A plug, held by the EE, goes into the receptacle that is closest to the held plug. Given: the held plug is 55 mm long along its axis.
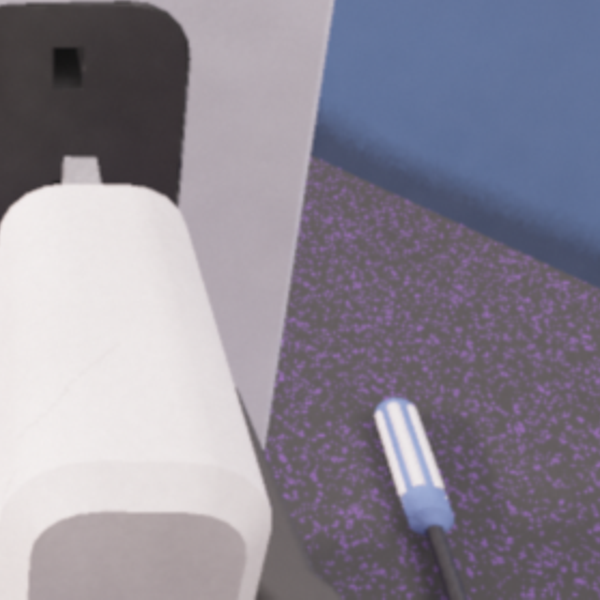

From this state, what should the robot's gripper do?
Twist the plug 2.7° anticlockwise, as seen from its tail end. Shift the plug 1.0 mm to the right and 7.4 mm toward the viewer. Then push it straight in.
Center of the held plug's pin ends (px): (73, 245)
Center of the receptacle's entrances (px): (67, 136)
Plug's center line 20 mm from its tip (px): (85, 354)
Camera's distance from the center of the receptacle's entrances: 13.3 cm
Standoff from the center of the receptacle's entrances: 15.7 mm
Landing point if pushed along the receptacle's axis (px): (65, 179)
